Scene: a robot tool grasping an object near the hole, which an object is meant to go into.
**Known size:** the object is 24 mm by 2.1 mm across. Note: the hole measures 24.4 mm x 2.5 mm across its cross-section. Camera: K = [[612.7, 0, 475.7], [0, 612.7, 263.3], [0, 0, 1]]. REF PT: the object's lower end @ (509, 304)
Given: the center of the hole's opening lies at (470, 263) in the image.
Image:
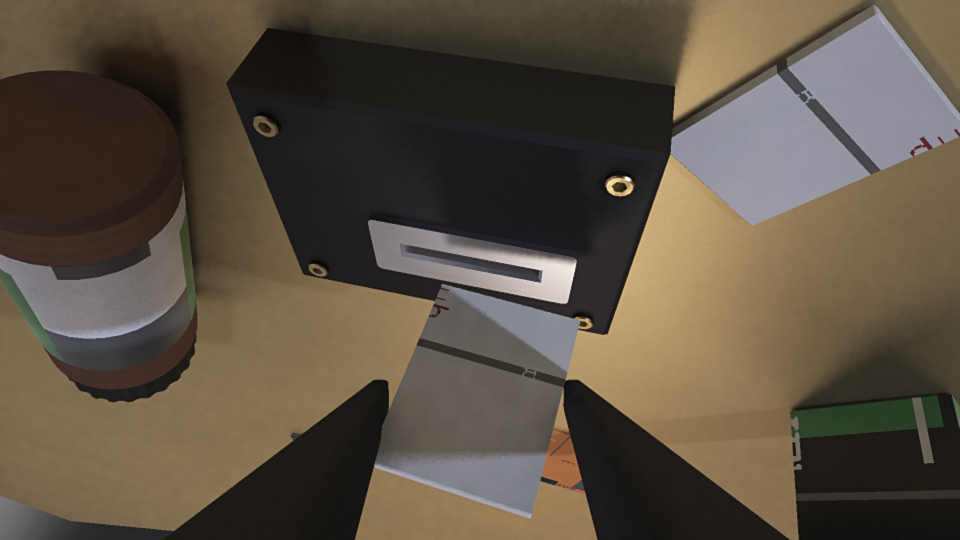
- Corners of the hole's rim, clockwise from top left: (403, 246), (538, 272), (537, 280), (404, 254)
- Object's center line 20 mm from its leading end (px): (473, 411)
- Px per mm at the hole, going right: 5.7
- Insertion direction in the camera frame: [0.23, -0.79, 0.57]
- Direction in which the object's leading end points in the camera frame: [0.30, -0.77, 0.56]
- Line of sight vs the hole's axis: 55.3°
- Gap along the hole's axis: 7 mm
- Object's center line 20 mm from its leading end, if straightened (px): (483, 414)
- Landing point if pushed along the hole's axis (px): (517, 272)
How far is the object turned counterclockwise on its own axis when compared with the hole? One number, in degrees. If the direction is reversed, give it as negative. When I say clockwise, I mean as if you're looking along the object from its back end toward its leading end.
0.0
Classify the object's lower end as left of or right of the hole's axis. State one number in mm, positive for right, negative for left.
8
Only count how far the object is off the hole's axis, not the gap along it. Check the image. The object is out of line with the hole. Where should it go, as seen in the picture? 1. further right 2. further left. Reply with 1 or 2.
2
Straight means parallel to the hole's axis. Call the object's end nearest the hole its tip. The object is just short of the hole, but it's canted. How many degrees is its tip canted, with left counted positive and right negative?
-4.3°
